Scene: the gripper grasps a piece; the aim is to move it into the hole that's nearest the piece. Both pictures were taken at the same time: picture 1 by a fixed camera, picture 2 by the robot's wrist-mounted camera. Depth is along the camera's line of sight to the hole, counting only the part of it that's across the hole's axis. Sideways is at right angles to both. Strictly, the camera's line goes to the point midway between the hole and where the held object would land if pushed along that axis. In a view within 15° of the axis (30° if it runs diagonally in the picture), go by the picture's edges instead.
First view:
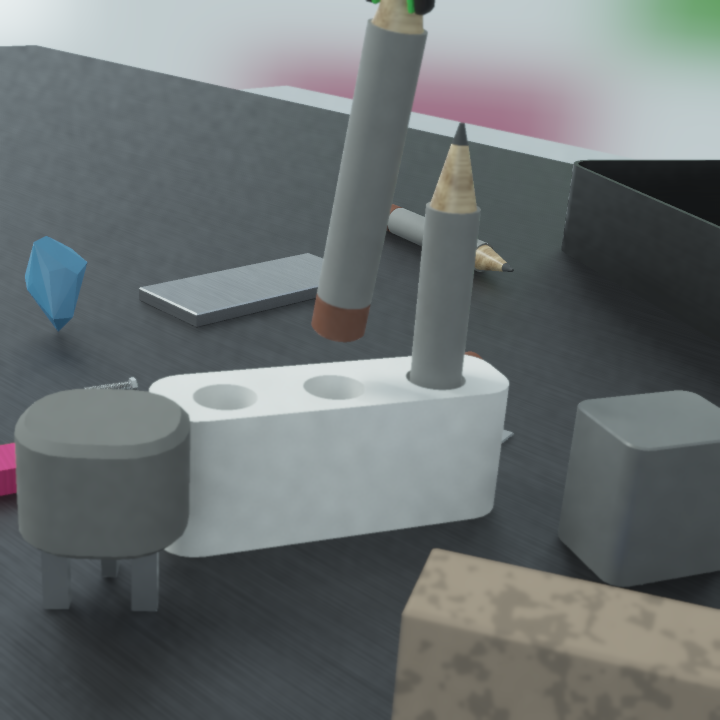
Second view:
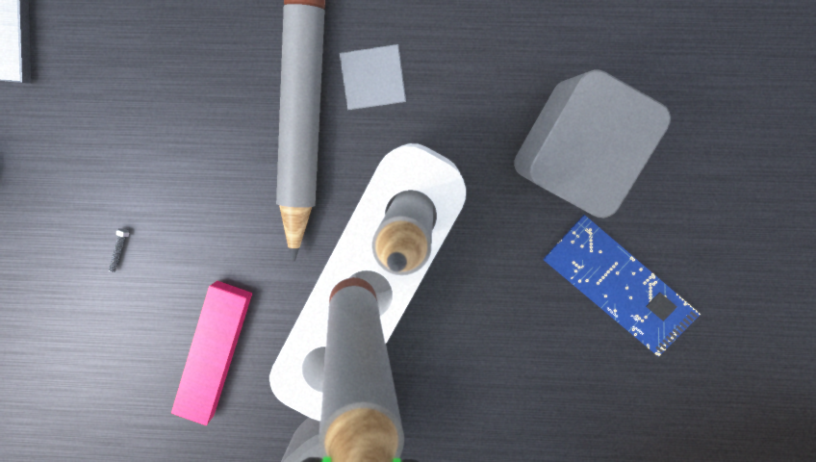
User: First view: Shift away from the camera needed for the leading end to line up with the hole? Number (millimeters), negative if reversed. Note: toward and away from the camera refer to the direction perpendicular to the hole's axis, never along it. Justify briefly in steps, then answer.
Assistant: The first view: leading end at [337, 330], hole at [334, 387]
The second view: leading end at [352, 299], hole at [367, 295]
Let g be the gap along the axis, d the offset away from the first view's camera, and s the offset to the right in the first view
s ≈ -0.2 mm
In the first view it looks 16.1 mm out along the axis: 0.92 g + 0.39 d = 16.1
In the second view it looks -3.8 mm across the axis (right is positive): -0.89 d + 0.46 s = -3.8
Solving: g = 15.7 mm, d = 4.2 mm
So: -4.2

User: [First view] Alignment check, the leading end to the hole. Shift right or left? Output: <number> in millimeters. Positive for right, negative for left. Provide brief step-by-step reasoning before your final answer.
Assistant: Leading end at [337, 330], hole at [334, 387]
Gap along the axis ≈ 15.8 mm
Pushed straight in, it lands at [334, 381]
Its miss has a component of 0.7 px left
Scale that way ≈ 3.45 px/mm
Offset = 0.7 / 3.45 = 0.2 mm
So: +0.2

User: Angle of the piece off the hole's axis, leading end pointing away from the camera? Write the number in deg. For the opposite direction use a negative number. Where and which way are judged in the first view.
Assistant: +6

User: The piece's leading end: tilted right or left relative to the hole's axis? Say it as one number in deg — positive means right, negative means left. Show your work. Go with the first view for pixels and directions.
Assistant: Leading end at [337, 330]
50 mm back along its center line: [370, 165]
If it were straight, that would be at [349, 157]
The difference has a component of 21.5 px right
At about 3.74 px/mm, that's 21.5 / 3.74 = 5.7 mm
Its rear end leans asin(5.7 / 50) = 7° that way, so its leading end points left
So: -7

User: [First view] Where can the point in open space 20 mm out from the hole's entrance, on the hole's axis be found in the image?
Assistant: [338, 321]

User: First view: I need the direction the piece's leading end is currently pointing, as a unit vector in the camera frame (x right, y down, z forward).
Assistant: [-0.18, 0.87, 0.47]

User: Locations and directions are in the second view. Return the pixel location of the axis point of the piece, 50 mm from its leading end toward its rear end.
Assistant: [356, 361]

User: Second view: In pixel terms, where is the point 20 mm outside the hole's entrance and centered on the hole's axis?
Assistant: [359, 312]

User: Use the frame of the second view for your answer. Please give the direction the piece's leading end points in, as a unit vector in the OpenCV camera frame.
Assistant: [-0.11, -0.18, 0.98]

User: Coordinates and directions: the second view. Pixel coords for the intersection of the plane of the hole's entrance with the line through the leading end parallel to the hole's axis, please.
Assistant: [359, 286]

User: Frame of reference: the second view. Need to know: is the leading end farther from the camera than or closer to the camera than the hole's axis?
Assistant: closer

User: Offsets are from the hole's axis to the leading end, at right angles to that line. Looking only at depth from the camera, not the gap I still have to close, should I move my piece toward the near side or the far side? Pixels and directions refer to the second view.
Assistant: Toward the far side.

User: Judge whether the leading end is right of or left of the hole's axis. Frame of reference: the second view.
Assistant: left

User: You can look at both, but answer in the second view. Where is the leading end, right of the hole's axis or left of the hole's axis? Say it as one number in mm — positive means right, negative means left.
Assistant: -3.9

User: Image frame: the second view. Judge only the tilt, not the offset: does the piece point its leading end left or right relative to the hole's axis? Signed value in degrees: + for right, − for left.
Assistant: -9

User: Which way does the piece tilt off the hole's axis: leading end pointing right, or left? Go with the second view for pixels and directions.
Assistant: left
